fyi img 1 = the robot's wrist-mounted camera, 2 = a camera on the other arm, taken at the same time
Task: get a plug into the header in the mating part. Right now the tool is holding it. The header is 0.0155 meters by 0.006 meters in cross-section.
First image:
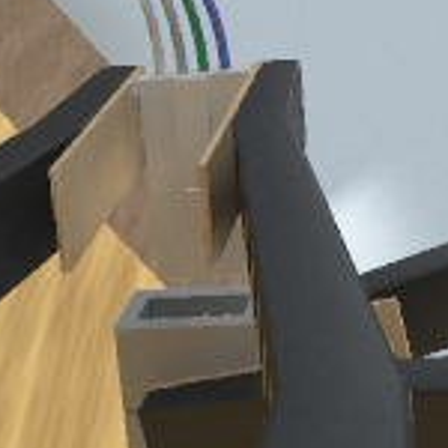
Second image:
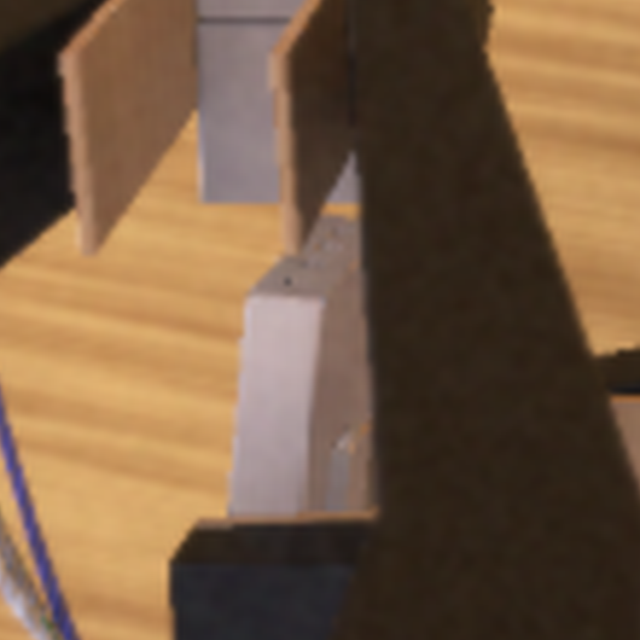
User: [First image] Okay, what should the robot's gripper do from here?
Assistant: Swing the plug's rear end 7° closer to the camera, pivoting on its tip. Twist it 5° clockwise, as seen from its rear end. Move the plug 0.3 cm left and 0.2 cm farther from the camera. Then push it straight in.
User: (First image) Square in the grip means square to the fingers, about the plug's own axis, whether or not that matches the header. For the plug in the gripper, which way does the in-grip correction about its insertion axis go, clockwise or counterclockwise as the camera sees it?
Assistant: clockwise
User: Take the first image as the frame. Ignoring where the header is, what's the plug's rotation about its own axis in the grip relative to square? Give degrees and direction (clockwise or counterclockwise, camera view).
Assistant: 5° counterclockwise
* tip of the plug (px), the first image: (213, 270)
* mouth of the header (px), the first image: (194, 306)
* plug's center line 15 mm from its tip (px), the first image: (203, 168)
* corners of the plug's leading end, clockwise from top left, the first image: (164, 269), (267, 257), (263, 271), (156, 283)
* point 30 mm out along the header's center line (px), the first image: (175, 111)
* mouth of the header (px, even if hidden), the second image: (317, 156)
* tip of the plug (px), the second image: (321, 255)
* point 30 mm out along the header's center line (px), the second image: (327, 547)
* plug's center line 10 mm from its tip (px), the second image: (309, 385)
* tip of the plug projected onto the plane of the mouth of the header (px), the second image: (319, 172)
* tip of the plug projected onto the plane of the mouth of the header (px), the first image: (217, 309)
